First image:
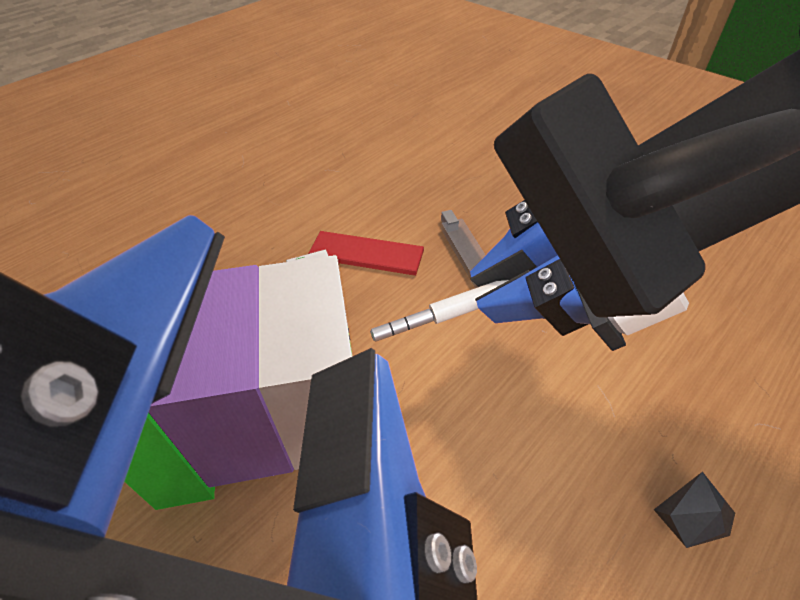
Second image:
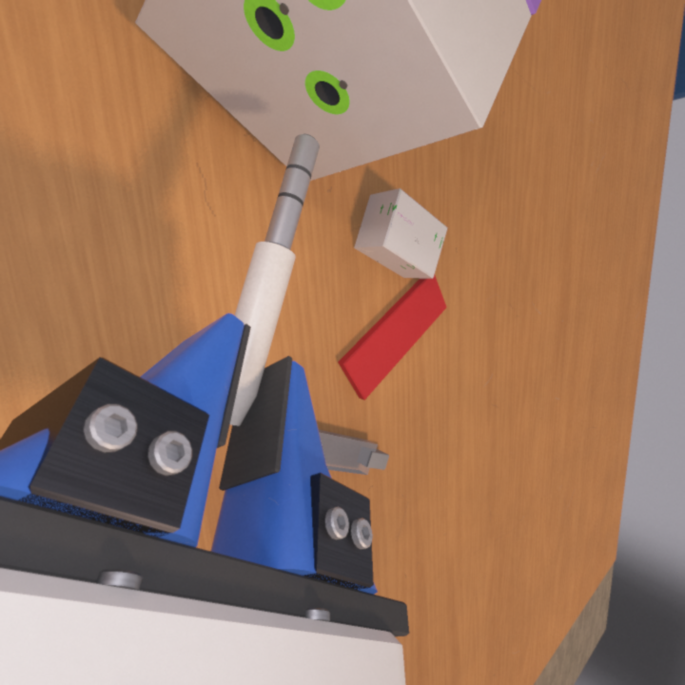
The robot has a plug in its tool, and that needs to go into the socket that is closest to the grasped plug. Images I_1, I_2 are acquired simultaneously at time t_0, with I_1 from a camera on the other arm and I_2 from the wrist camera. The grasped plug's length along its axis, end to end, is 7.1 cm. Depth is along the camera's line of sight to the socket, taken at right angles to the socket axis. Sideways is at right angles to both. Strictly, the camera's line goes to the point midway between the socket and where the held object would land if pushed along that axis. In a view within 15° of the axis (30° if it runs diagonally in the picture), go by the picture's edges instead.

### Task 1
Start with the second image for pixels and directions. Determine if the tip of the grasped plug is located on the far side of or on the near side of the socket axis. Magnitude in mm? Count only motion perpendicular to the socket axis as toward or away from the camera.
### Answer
Far side, 5 mm
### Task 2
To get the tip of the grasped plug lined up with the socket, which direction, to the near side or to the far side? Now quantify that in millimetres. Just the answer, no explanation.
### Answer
Near side, 5 mm
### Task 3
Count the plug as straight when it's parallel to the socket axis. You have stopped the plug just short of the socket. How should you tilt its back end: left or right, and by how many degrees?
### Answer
Left, 10.1°
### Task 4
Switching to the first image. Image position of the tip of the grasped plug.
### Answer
(371, 335)
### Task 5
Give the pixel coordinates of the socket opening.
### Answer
(349, 338)
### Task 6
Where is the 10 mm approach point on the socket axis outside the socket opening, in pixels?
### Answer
(371, 335)
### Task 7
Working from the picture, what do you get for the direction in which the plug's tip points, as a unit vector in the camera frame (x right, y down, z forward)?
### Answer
[-0.94, 0.32, -0.13]
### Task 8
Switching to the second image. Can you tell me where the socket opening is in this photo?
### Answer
(327, 93)
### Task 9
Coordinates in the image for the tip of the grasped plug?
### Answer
(308, 140)
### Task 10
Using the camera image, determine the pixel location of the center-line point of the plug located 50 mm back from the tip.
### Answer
(252, 332)
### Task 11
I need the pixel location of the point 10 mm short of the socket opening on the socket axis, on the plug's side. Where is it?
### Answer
(309, 126)
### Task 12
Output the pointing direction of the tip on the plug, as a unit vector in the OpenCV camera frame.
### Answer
[0.24, -0.96, 0.16]
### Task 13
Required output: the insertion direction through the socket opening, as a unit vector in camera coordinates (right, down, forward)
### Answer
[0.41, -0.89, 0.18]
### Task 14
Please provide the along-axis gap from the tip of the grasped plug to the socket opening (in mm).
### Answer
10 mm
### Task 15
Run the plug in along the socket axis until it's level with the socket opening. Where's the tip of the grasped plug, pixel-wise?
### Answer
(325, 108)
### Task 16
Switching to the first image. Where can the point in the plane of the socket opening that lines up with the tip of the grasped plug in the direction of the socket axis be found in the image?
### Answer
(349, 339)
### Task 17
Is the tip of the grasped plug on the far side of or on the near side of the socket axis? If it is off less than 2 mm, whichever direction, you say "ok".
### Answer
Far side
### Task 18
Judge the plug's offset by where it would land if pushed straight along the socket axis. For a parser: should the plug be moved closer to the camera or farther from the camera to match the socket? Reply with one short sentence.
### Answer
It should be moved closer to the camera.
